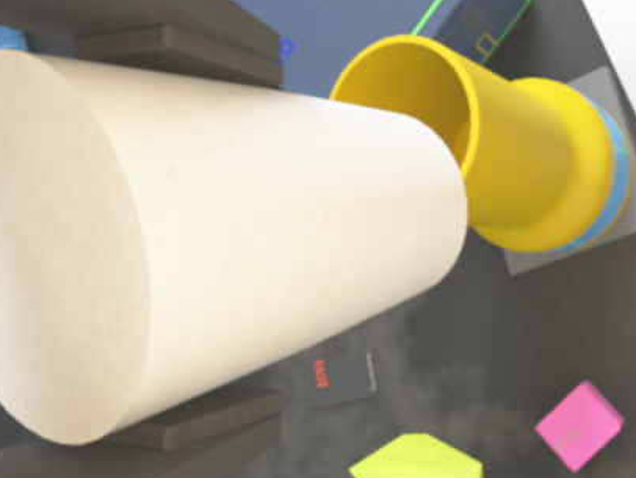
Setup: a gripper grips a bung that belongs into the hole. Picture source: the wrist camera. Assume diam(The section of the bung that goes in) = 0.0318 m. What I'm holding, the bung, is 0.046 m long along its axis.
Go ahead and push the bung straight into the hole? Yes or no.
No. Swing the bung's back end 9° toward the top of the picture, pivoting on its leading end. Move the bung 13.0 mm toward the top of the picture and 14.6 mm to the far side. Then guide it straight in.
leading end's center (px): (390, 206)
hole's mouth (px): (395, 129)
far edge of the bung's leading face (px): (322, 190)
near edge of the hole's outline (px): (469, 141)
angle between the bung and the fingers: 11°
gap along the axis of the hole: 16.8 mm
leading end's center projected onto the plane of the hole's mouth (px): (449, 211)
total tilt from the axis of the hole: 9°
